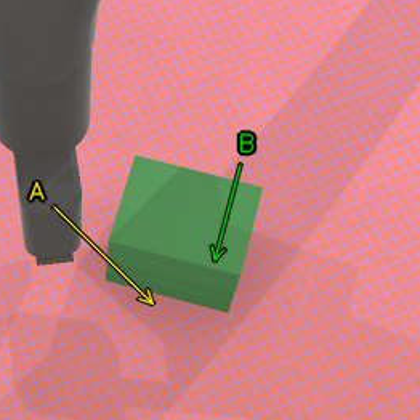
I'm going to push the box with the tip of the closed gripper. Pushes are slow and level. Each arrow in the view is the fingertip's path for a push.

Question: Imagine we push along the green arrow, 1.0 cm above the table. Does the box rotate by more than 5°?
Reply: Yes
